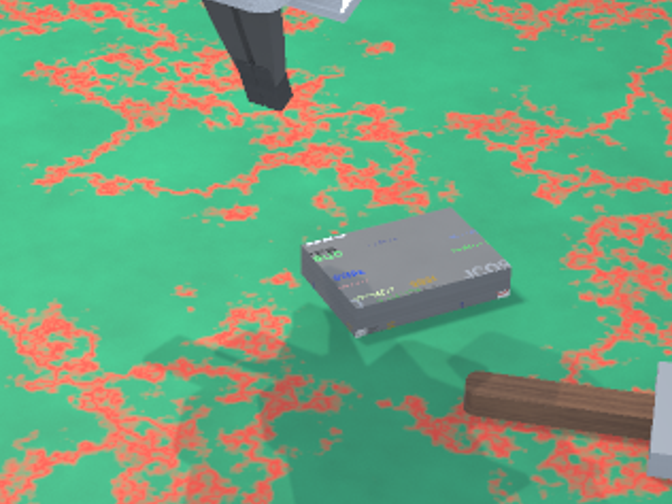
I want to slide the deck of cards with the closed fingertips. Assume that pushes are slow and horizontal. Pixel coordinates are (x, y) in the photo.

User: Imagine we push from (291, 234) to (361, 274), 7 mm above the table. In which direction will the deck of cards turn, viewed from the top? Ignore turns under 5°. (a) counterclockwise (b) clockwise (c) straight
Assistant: a
